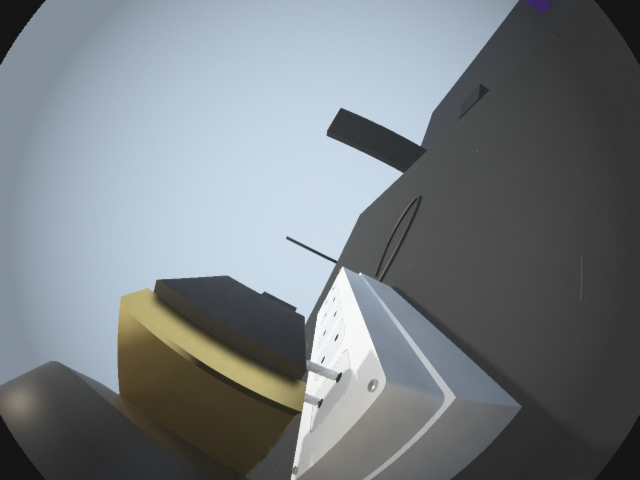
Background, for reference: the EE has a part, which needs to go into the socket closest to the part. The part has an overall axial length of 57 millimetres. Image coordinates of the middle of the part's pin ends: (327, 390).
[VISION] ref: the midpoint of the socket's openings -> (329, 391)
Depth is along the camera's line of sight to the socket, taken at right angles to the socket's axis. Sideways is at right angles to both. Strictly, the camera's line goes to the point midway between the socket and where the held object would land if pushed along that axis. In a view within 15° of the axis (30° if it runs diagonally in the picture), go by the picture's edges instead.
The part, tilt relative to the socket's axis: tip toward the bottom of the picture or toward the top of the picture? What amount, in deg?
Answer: 0°
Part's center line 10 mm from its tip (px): (307, 382)
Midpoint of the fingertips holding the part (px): (256, 350)
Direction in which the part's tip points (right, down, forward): [0.90, 0.44, -0.03]
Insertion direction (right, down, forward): [0.90, 0.44, -0.03]
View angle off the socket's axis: 73°
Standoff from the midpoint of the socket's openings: 1.2 mm
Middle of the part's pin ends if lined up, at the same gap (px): (327, 390)
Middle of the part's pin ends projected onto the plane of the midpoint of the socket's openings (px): (329, 391)
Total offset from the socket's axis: 0.0 mm
